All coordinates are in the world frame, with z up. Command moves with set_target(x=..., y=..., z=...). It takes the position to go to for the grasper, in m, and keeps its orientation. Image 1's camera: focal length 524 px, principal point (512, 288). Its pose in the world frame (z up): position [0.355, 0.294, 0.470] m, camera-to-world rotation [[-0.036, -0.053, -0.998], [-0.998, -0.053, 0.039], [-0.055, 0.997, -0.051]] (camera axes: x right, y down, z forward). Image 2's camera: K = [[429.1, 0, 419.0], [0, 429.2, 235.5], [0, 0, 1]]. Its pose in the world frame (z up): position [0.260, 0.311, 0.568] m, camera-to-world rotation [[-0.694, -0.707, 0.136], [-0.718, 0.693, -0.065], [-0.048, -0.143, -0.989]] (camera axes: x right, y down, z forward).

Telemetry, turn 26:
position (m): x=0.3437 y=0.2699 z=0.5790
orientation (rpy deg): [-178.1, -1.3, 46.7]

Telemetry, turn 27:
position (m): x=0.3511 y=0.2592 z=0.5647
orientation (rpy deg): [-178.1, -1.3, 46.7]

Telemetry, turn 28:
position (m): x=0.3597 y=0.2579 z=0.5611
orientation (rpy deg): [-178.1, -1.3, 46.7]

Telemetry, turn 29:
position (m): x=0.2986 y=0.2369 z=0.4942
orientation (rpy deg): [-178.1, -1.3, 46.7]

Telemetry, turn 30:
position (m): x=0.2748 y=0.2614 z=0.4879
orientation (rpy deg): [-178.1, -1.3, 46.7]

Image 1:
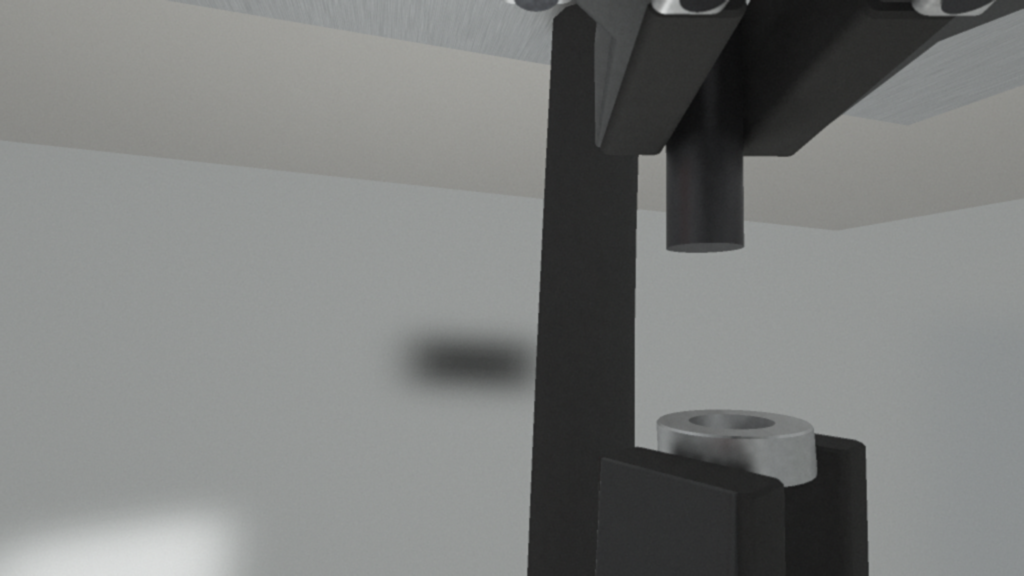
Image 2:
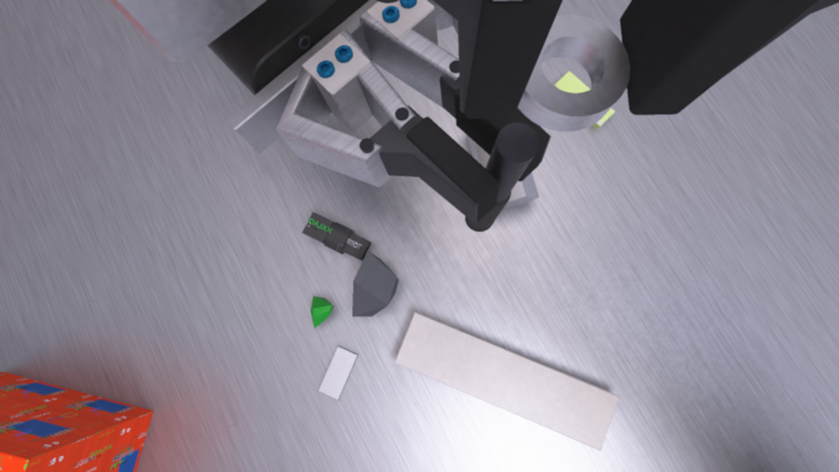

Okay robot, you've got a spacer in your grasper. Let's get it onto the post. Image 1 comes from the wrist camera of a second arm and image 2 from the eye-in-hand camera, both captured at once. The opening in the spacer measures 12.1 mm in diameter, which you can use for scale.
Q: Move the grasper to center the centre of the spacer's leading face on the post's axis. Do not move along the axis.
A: set_target(x=0.2760, y=0.2656, z=0.4881)
